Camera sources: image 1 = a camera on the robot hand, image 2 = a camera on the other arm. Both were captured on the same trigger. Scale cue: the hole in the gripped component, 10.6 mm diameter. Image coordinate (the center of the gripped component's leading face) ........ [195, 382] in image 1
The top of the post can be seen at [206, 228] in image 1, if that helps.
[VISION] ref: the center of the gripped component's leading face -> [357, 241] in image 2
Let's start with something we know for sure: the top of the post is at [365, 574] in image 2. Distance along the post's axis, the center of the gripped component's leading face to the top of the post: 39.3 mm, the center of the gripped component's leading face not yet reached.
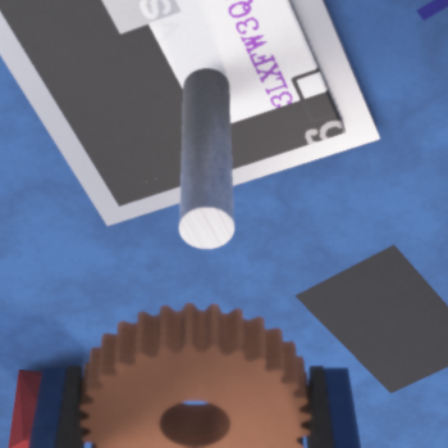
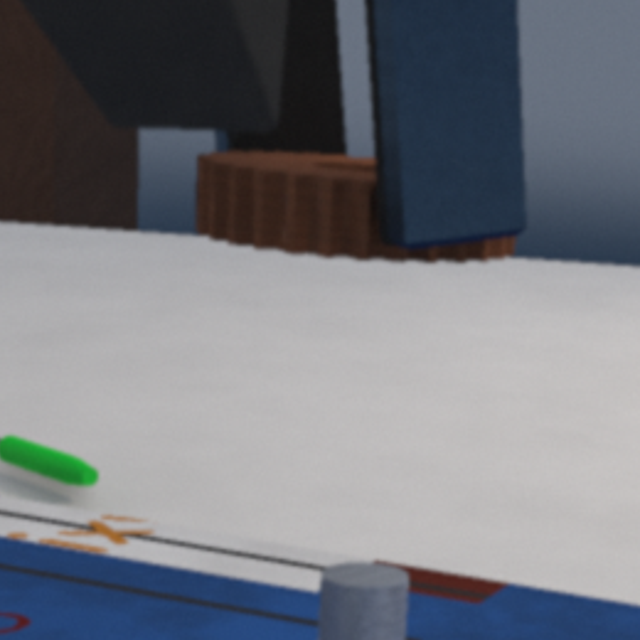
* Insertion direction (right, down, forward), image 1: [0.00, -0.58, 0.81]
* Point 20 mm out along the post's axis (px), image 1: [206, 307]
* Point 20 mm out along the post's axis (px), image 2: [373, 407]
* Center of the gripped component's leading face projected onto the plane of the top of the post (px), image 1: [196, 212]
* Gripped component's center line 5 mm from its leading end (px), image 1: [195, 408]
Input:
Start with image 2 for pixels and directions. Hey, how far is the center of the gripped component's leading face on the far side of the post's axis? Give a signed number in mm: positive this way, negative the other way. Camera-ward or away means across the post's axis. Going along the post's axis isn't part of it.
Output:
-3.4
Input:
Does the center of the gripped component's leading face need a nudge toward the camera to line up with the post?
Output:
No
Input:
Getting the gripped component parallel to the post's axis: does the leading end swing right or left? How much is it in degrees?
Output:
0 degrees
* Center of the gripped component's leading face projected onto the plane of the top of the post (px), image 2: [342, 581]
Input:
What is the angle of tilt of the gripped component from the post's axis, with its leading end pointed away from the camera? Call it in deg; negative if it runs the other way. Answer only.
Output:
0
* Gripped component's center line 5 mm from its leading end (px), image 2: [359, 195]
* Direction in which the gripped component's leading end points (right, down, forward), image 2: [-0.09, 0.97, 0.23]
